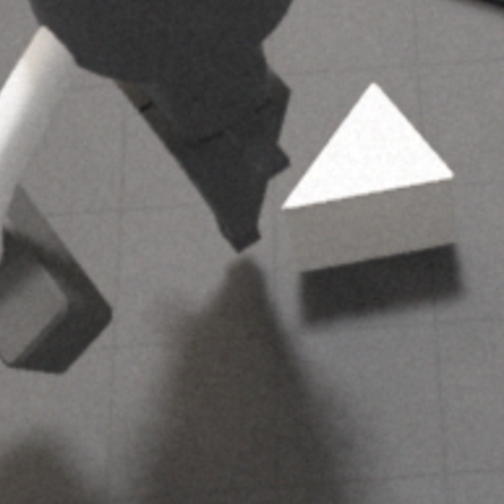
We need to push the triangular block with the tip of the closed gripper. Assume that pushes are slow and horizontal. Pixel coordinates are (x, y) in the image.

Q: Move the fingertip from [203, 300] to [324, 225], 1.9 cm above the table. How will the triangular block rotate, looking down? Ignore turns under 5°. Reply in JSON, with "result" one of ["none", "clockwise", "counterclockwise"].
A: {"result": "none"}
